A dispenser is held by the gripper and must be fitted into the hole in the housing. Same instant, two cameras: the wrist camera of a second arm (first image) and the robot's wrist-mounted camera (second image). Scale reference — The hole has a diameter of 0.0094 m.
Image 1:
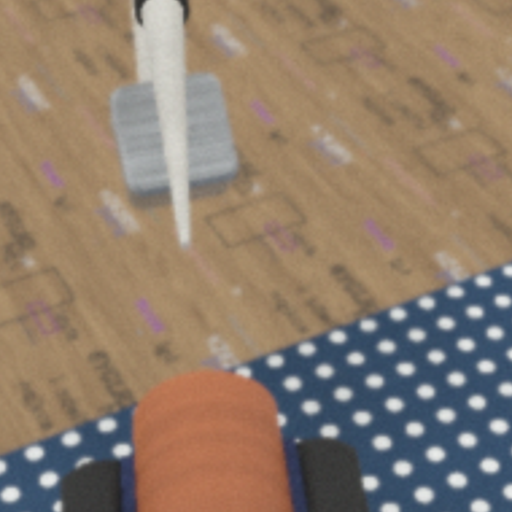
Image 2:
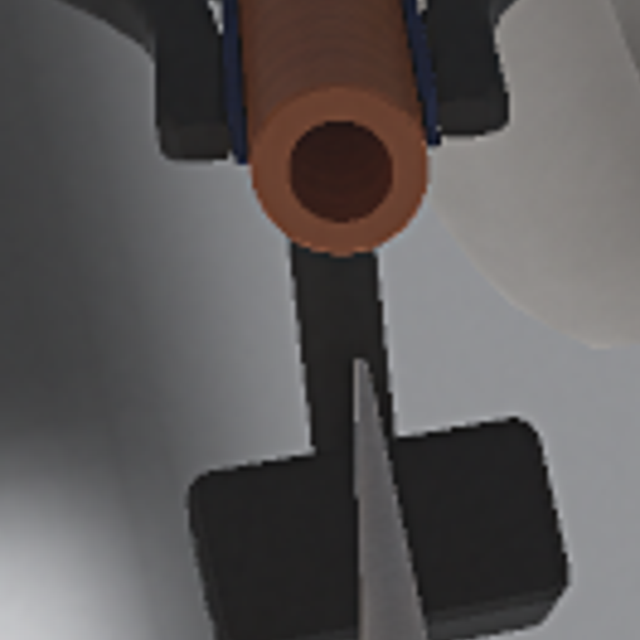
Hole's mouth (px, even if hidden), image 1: (205, 417)
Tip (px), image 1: (185, 245)

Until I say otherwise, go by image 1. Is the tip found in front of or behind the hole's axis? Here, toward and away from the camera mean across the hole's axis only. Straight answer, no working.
In front
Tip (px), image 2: (360, 365)
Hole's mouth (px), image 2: (340, 172)
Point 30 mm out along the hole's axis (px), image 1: (187, 242)
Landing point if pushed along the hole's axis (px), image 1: (199, 384)
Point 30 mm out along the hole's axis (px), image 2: (363, 351)
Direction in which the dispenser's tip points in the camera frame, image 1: [0.14, 0.74, -0.66]
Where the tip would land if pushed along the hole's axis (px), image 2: (344, 230)
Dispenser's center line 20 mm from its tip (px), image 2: (377, 502)
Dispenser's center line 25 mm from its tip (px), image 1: (173, 123)
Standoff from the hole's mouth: 23 mm

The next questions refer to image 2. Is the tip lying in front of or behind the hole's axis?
Behind
